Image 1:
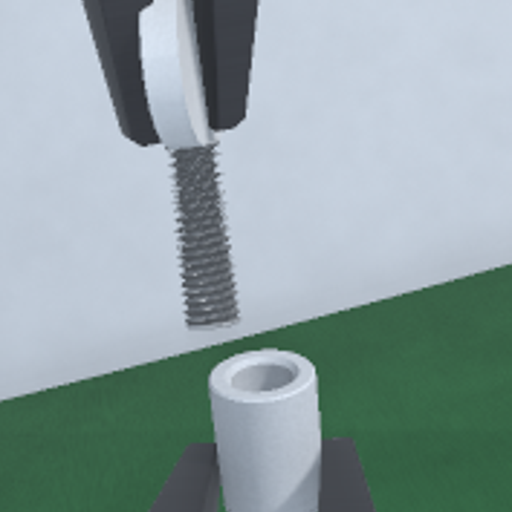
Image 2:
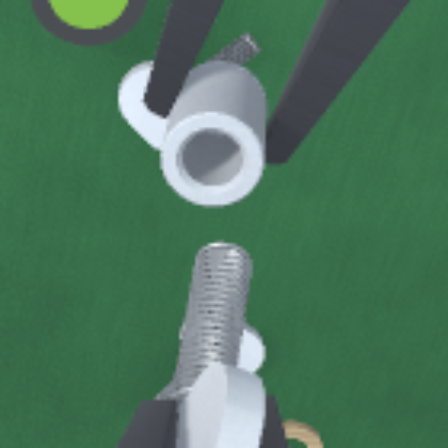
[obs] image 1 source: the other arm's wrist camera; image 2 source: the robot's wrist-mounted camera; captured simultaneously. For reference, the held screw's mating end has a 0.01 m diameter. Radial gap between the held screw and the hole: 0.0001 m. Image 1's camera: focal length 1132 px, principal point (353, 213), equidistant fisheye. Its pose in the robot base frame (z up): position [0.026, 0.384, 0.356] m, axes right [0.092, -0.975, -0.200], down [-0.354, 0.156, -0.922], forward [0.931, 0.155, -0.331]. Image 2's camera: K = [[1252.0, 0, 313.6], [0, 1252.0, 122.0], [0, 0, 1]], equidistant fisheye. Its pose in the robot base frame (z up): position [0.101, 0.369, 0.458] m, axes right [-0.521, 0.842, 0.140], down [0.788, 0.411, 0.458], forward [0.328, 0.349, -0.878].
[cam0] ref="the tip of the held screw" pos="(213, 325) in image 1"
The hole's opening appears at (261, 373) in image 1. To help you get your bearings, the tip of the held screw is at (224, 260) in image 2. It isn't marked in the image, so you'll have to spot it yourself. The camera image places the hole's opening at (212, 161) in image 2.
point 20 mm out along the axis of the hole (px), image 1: (250, 259)
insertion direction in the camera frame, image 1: [0.06, 0.94, 0.35]
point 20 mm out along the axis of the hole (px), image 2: (204, 216)
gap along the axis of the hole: 1.5 mm
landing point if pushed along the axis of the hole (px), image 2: (224, 256)
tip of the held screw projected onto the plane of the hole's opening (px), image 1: (214, 332)

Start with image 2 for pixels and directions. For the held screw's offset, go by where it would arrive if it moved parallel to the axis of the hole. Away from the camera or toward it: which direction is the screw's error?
Away from the camera.

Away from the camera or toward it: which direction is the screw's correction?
Toward the camera.

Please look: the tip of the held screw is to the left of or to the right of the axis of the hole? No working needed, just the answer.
right

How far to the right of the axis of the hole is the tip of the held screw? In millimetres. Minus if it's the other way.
4.0

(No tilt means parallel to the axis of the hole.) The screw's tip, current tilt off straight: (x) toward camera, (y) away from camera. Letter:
x

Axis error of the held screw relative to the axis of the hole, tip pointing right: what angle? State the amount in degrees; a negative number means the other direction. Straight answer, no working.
2
